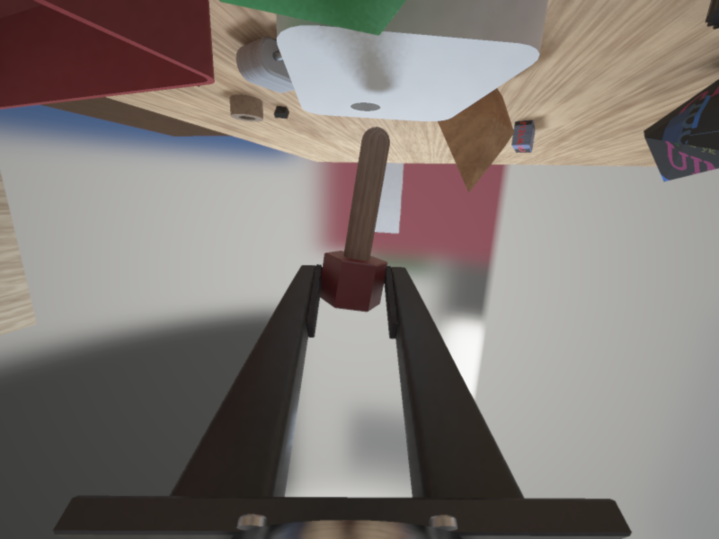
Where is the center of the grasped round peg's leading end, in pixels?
(378, 127)
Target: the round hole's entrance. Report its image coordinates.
(365, 107)
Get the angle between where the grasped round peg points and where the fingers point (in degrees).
62
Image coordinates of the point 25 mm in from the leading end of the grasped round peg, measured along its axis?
(367, 192)
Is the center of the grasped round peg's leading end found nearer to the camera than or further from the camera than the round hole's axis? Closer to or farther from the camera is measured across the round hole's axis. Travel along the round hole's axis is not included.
nearer
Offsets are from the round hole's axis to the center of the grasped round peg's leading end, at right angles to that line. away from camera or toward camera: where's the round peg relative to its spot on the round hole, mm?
toward camera, 11.4 mm
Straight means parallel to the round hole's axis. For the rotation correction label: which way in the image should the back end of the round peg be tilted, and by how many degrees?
Right, 7°
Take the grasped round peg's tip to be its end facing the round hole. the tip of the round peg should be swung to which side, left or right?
left
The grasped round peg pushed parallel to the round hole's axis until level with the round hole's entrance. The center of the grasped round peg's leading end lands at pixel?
(379, 99)
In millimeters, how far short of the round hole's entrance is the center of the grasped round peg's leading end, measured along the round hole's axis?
10.2 mm
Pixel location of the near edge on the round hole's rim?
(365, 102)
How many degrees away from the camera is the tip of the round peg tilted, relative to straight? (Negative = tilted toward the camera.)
2°
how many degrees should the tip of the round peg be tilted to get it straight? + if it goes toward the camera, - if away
+2°
